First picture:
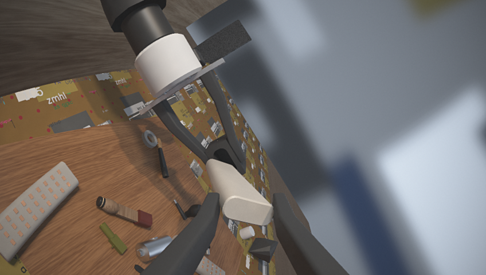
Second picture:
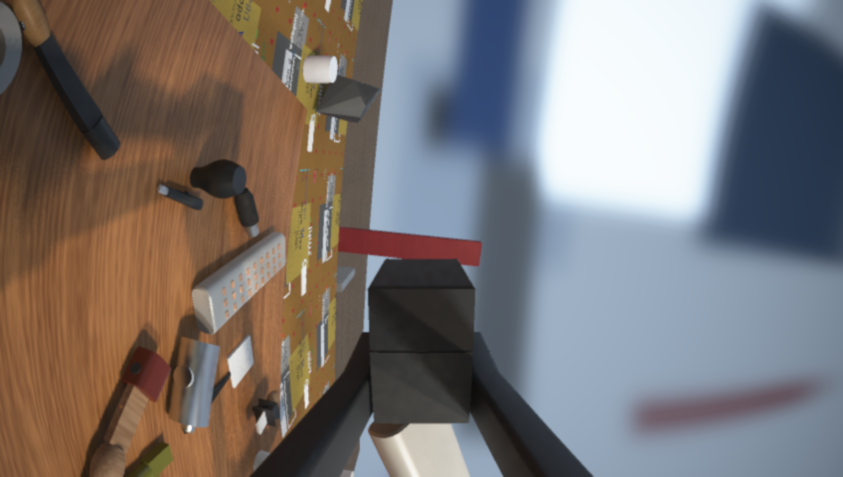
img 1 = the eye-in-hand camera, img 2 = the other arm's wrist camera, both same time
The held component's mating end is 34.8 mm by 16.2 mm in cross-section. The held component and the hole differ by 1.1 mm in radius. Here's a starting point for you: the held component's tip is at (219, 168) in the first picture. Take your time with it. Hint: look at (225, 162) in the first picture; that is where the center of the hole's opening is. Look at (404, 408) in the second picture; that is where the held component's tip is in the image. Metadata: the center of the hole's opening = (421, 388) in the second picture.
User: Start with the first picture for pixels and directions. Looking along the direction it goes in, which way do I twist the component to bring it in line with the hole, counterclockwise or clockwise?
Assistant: Twist it 39° clockwise.

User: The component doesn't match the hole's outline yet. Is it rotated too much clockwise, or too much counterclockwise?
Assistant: It's rotated too much counterclockwise.

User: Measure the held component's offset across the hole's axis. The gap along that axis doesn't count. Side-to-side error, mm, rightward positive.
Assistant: -4.1 mm

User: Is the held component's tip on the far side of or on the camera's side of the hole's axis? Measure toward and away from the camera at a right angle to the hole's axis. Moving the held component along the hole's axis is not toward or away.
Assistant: Far side

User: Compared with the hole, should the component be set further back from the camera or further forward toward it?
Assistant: Further forward

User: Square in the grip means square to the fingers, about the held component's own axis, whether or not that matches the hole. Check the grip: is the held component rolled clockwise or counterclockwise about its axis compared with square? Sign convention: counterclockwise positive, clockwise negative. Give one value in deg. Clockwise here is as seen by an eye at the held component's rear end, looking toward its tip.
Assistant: -20

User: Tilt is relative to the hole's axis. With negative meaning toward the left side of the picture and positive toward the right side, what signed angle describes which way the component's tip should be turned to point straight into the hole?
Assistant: +12°

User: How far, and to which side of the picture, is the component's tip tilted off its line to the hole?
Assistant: 12° to the left

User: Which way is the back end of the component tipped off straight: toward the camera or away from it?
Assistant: The back end is tipped toward the camera.

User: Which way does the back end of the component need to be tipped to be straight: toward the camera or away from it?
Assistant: The back end needs to be tipped away from the camera.
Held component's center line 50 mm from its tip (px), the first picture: (227, 179)
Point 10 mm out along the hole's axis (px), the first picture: (224, 165)
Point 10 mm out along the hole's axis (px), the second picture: (421, 409)
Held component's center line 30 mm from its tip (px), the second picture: (426, 462)
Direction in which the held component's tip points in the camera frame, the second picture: [-0.30, -0.95, -0.11]
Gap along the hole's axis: 10.2 mm
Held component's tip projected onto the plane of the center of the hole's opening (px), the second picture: (403, 387)
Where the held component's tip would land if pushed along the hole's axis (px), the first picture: (220, 165)
